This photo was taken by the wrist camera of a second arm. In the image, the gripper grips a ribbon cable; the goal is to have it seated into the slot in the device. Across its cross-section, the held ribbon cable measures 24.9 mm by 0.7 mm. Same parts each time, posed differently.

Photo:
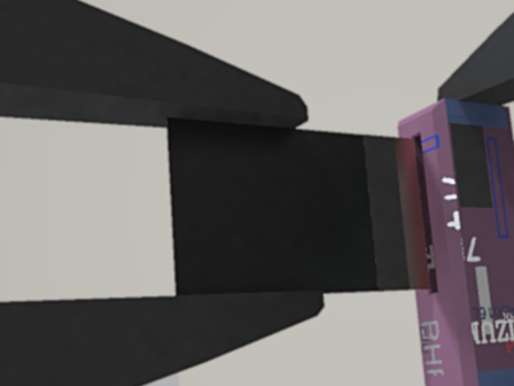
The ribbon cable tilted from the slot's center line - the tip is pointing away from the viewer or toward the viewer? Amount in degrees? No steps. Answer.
0.0°

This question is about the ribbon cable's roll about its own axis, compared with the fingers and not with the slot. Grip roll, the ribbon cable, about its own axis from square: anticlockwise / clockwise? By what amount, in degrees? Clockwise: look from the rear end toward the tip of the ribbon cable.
0.0°

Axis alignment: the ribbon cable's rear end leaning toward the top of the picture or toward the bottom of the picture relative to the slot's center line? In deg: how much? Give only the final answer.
0.0°

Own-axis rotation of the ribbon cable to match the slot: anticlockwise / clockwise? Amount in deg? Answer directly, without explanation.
0.0°

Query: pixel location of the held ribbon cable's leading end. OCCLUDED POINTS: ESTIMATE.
[420, 212]

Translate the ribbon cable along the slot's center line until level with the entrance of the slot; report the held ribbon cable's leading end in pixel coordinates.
[424, 213]

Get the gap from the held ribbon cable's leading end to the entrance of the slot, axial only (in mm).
0.8 mm

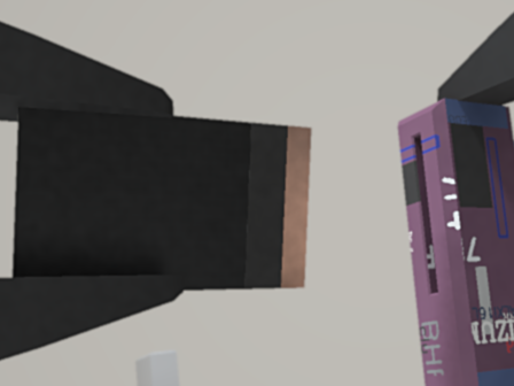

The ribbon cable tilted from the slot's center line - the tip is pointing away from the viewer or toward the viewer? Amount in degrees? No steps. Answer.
Toward, 3.0°

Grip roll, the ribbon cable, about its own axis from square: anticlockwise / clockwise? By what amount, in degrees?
Clockwise, 14.2°

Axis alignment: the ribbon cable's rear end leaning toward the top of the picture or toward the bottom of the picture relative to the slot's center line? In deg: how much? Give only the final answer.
Up, 0.3°

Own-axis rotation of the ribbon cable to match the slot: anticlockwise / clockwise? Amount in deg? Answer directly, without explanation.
Anticlockwise, 14.2°

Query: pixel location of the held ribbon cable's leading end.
[307, 207]

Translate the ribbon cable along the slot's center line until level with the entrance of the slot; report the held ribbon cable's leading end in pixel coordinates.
[404, 210]

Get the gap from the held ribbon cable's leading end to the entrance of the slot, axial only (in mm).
18.9 mm

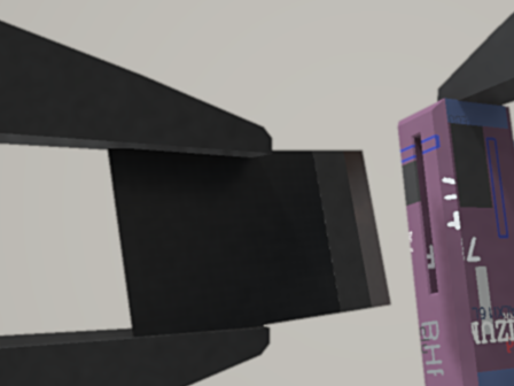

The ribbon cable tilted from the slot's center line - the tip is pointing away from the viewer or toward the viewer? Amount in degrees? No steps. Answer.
Away, 6.8°

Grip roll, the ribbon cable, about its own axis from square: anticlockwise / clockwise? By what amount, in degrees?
Anticlockwise, 12.2°

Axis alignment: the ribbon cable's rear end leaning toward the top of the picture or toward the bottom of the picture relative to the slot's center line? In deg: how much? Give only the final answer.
Down, 3.6°

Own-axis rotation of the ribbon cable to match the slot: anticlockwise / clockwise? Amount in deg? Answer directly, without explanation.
Clockwise, 1.5°

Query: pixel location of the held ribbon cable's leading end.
[375, 226]

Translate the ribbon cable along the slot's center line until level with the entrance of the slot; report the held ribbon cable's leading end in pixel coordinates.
[421, 227]

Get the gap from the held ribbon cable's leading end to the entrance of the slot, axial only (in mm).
9.1 mm

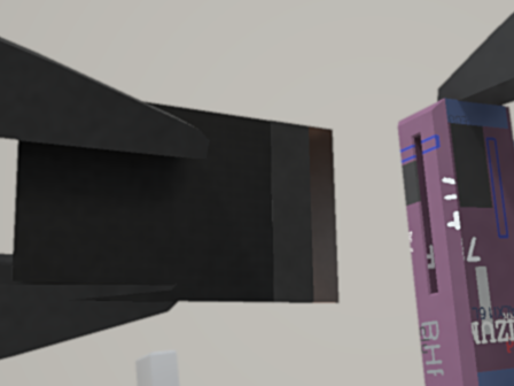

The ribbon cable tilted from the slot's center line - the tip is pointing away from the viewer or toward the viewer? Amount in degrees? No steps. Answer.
Toward, 0.4°

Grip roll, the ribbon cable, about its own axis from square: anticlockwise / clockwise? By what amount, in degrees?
Anticlockwise, 26.6°

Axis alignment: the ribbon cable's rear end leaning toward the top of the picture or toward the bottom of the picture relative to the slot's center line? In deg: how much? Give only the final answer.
Up, 3.0°

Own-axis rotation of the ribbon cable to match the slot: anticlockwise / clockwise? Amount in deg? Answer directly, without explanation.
Anticlockwise, 0.9°

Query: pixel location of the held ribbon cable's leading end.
[334, 214]

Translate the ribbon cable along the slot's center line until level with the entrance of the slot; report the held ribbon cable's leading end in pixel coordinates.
[452, 217]

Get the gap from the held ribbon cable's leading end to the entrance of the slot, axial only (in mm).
21.6 mm

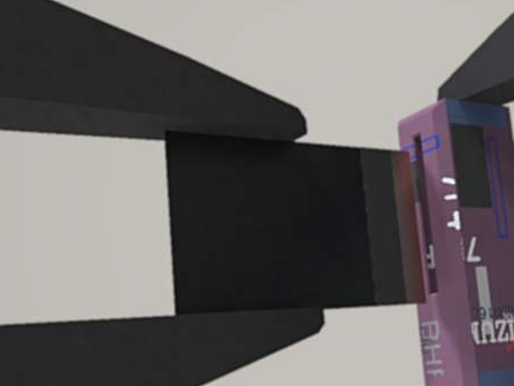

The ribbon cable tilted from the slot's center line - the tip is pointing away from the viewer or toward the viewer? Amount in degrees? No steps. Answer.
Away, 2.8°

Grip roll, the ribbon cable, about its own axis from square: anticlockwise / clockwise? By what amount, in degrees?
0.0°

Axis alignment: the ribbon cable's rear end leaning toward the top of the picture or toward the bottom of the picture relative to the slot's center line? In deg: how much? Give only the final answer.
Up, 0.1°

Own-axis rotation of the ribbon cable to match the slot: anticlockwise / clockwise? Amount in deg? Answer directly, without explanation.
0.0°

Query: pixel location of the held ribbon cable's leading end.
[416, 226]

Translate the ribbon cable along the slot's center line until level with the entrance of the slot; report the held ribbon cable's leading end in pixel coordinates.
[425, 226]

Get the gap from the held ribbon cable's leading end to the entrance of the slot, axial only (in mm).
1.9 mm

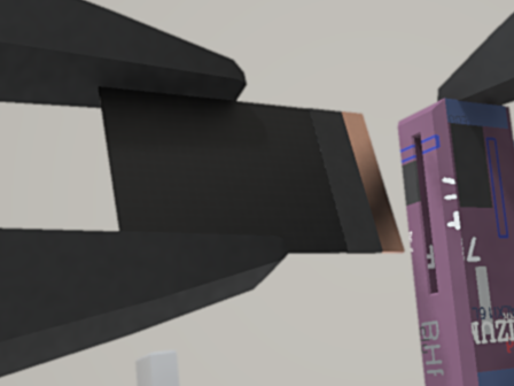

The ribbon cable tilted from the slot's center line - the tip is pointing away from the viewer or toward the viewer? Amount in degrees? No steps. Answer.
0.0°

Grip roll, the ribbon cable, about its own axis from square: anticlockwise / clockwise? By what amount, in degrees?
0.0°

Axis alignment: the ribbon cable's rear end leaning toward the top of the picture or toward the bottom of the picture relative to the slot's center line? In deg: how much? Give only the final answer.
0.0°

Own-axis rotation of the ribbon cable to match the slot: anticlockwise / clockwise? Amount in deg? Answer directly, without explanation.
Clockwise, 17.6°

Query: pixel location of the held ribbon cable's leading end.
[381, 180]

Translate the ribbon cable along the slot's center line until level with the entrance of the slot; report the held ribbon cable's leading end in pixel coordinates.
[429, 183]

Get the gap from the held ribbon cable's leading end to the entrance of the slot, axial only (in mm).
9.4 mm

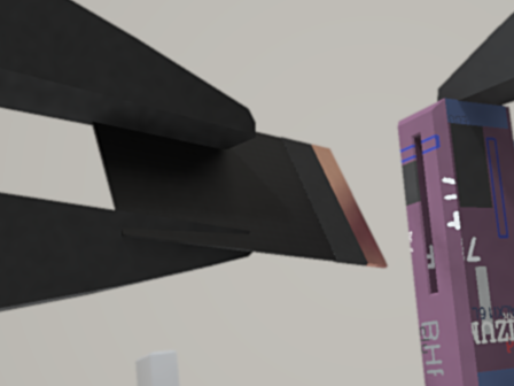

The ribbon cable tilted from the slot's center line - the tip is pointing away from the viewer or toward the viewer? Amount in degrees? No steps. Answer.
Away, 8.1°

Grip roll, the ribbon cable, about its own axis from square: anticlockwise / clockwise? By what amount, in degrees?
Anticlockwise, 30.6°

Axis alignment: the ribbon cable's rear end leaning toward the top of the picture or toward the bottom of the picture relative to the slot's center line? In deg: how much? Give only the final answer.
Up, 6.6°

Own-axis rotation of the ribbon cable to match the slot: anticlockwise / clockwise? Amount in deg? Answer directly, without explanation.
Clockwise, 30.6°

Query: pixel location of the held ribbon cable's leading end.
[356, 205]

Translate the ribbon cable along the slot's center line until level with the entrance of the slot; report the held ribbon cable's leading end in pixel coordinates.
[416, 207]

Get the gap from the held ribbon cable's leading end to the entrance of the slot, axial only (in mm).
11.9 mm

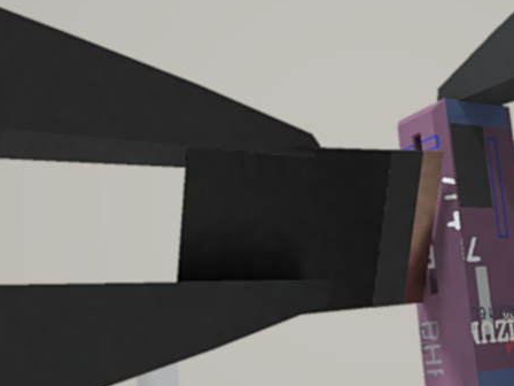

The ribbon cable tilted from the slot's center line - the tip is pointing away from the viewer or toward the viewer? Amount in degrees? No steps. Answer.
Away, 0.1°

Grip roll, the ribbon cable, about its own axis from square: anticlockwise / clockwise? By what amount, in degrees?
Clockwise, 25.1°

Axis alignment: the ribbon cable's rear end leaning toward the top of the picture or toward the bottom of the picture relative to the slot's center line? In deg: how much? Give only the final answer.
Down, 2.1°

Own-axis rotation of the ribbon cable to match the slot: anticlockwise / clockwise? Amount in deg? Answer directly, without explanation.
Anticlockwise, 25.1°

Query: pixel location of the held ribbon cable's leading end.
[432, 228]

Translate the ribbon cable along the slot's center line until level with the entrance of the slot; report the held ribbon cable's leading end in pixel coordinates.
[434, 228]

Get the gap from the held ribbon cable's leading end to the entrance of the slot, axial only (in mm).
0.6 mm
